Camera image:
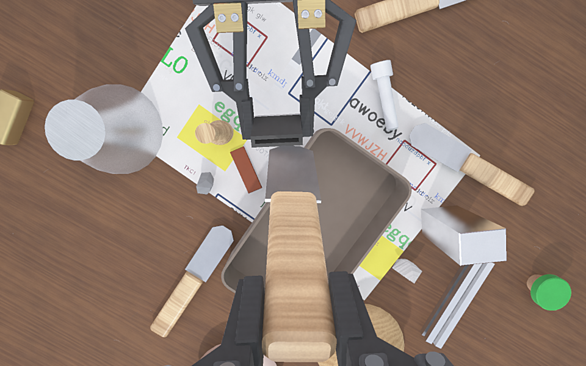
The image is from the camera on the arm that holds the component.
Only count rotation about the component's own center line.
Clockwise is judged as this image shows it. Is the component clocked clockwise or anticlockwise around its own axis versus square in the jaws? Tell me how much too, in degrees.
4.9° clockwise

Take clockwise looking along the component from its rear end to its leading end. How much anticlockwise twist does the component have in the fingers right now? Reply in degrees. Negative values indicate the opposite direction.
-4.9

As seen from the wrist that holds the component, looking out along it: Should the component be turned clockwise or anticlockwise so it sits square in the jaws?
Anticlockwise
